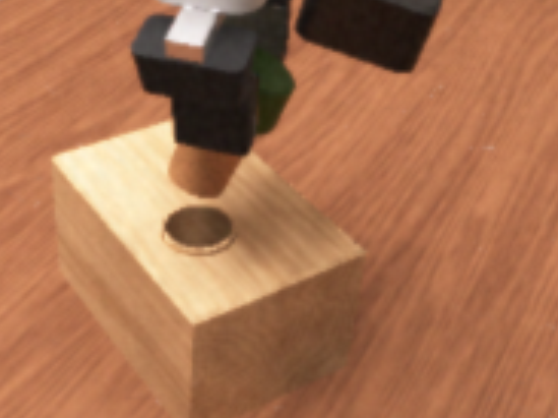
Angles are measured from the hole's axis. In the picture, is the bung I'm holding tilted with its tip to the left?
Yes

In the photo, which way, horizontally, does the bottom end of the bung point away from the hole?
Left

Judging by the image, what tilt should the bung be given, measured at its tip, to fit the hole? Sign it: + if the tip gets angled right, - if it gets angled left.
19°

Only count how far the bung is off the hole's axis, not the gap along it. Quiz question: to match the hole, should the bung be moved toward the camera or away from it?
Away from it
